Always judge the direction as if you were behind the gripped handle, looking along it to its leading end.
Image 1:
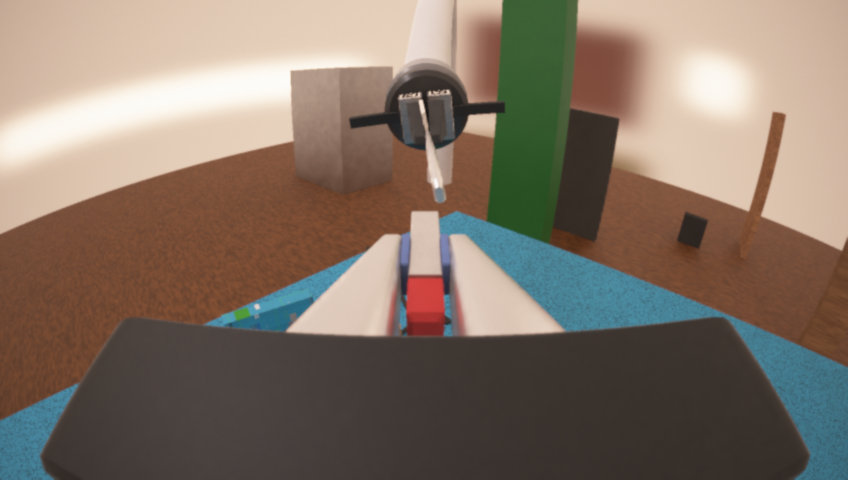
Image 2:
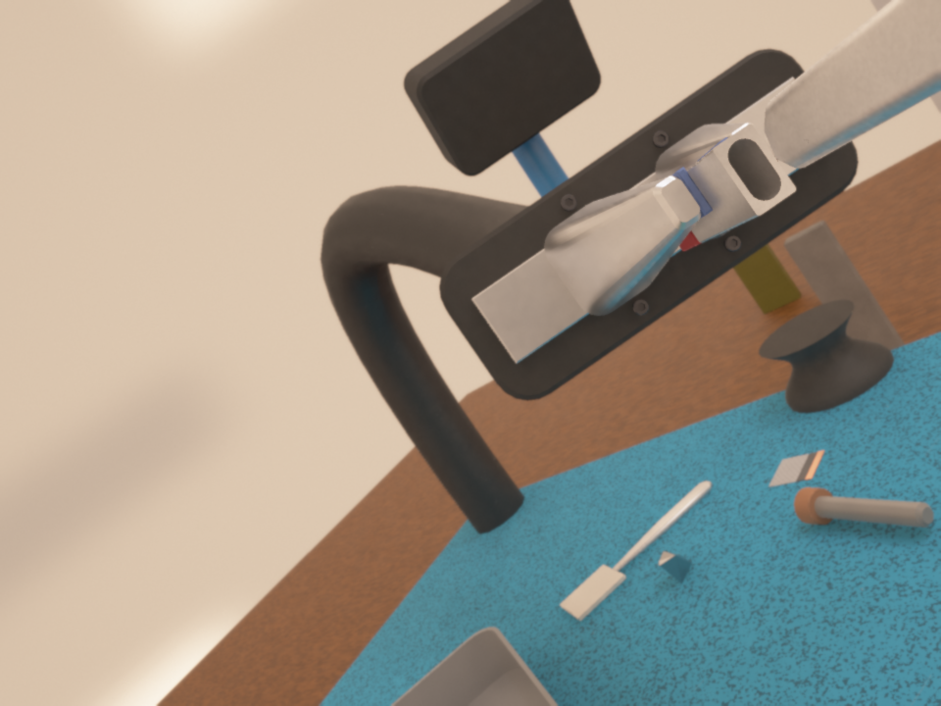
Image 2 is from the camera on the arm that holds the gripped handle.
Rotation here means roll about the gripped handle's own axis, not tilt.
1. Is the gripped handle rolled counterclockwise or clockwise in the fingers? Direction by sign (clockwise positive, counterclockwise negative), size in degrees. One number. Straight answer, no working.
5

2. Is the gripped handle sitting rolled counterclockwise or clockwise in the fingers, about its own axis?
clockwise
